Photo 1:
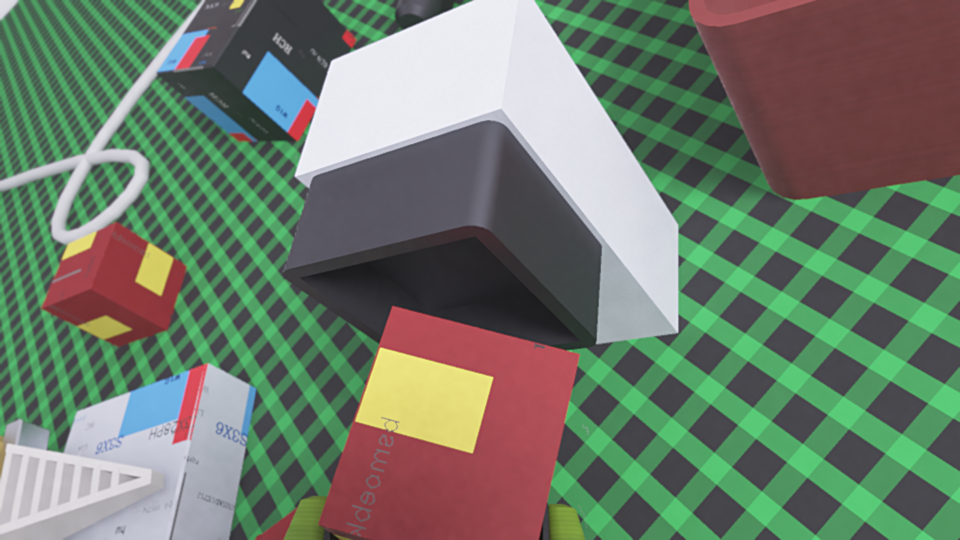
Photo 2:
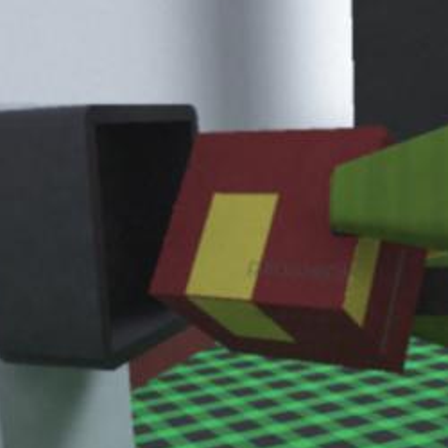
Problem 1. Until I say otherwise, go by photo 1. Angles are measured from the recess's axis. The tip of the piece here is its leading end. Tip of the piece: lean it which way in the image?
Left
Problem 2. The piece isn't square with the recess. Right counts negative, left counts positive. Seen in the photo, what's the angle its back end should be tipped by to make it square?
-7°
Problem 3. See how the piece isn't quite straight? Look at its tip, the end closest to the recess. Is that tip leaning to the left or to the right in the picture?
Right
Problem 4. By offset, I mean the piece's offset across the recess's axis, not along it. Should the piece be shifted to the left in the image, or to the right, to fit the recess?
It should be shifted to the left.
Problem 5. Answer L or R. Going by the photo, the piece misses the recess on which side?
R
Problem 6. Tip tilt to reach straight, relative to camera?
6° away from the camera.
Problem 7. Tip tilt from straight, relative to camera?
6° toward the camera.
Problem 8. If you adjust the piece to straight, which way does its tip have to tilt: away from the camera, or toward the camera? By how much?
Away from the camera, 6 degrees
